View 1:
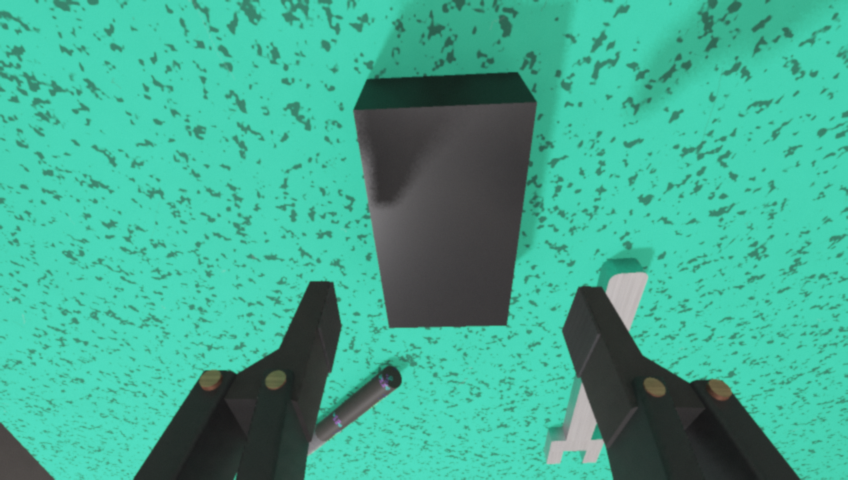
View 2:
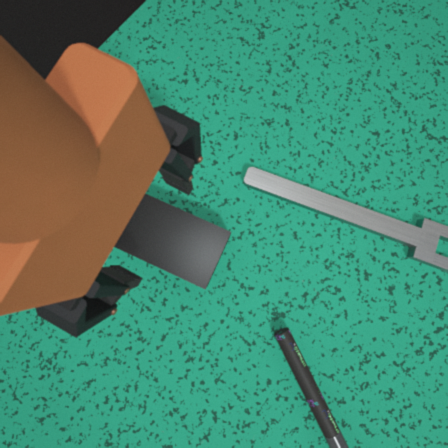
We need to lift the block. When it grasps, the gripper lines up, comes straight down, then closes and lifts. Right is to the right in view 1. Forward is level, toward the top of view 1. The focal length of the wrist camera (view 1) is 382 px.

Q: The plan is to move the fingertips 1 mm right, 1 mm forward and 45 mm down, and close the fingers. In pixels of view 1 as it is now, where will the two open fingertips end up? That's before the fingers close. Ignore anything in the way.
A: (359, 221) and (540, 225)

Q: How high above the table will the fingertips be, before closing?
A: 25 mm

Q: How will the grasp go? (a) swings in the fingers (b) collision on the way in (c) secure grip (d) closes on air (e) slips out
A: c

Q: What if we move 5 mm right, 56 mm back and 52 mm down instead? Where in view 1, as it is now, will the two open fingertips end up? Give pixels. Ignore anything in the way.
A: (381, 302) and (525, 304)

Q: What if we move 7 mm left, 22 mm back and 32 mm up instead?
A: (305, 438) and (560, 443)

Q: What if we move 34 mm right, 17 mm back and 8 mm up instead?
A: (441, 357) and (665, 361)

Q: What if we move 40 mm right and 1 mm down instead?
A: (460, 304) and (691, 308)
